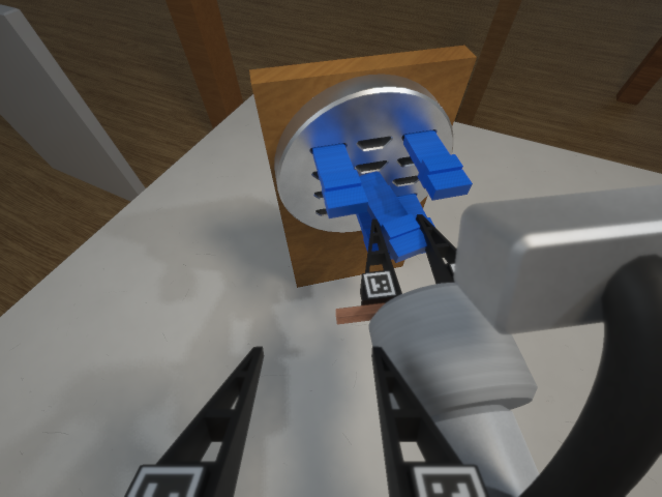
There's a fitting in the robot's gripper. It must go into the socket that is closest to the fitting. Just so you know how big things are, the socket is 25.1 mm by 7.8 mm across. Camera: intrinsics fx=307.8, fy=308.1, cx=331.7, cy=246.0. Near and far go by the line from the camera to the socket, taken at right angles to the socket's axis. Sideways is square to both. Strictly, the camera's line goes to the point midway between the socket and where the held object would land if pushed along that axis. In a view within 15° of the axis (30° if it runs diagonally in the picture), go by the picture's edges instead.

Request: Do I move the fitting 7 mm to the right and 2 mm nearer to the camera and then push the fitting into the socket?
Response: No. Swing the fitting's tail end 8 degrees to the left and 9 degrees nearer to the camera, pivoting on its leading end. Then make that move, and guide it straight in.
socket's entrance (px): (371, 167)
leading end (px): (365, 176)
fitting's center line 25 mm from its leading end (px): (379, 200)
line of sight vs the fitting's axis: 55 degrees
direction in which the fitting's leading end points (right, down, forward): [-0.39, -0.81, 0.44]
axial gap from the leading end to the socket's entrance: 4 mm
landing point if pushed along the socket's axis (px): (363, 173)
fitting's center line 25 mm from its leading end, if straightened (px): (374, 199)
